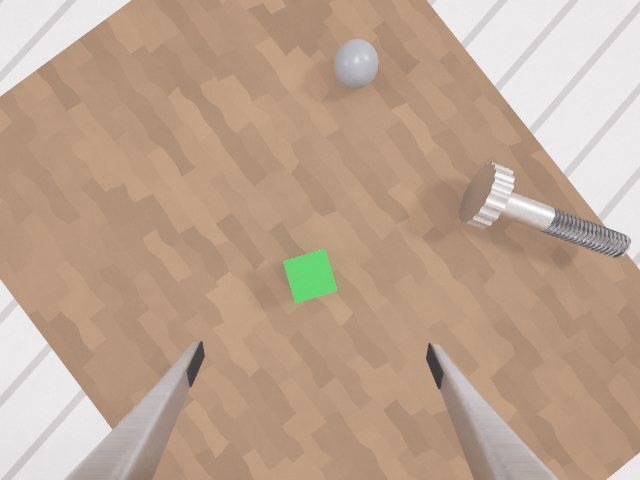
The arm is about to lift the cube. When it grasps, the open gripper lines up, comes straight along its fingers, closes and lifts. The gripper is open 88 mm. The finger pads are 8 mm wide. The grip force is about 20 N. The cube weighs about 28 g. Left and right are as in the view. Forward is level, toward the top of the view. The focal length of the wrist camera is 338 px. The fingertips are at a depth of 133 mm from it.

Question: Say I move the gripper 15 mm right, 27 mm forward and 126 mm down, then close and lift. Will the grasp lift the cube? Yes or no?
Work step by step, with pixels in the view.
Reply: Open fingertips: (278, 265) and (393, 266)
Their height above the table: 14 mm
Way in: clear.
The fingers overlap it by 21 mm from their tips.
Width at the pads: 31 mm
Once gripped, the pads press on it head-on.
Weight: about 28 g
Center of mass: (310, 274)
The pads can hold that.
Answer: Yes

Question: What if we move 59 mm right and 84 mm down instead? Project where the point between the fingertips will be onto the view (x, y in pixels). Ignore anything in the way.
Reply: (407, 311)

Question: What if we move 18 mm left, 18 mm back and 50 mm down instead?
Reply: (282, 355)

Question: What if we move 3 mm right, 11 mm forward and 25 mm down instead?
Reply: (321, 310)

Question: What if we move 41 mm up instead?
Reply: (315, 394)
